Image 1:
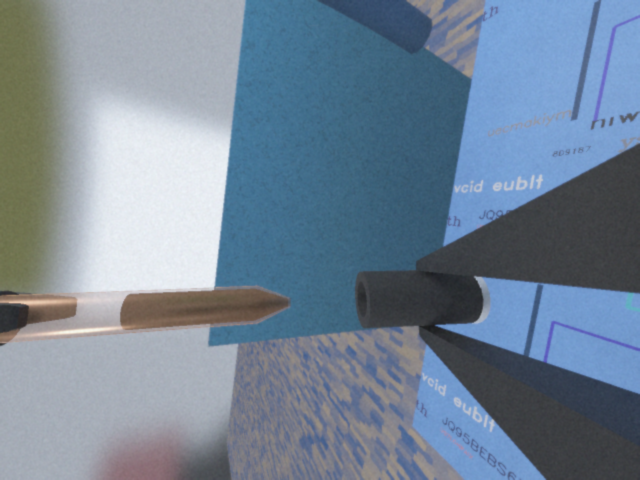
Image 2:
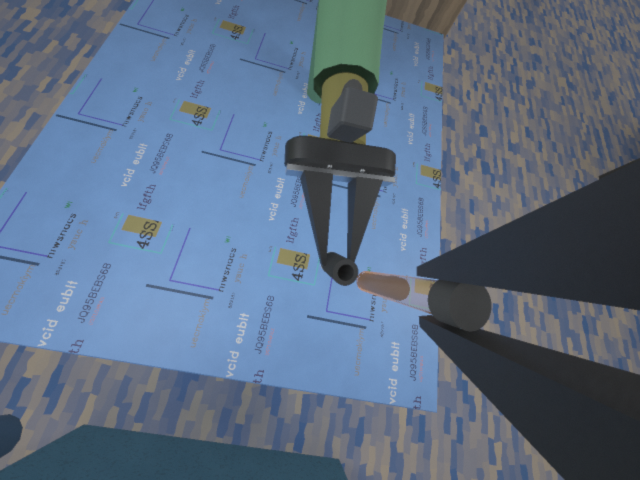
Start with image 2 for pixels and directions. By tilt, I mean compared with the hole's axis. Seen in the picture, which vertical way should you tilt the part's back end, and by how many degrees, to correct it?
Down, 9°

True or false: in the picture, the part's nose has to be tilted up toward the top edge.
True

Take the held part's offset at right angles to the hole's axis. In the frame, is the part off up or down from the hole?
up

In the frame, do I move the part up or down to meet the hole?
down

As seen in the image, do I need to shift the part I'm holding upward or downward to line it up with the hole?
downward
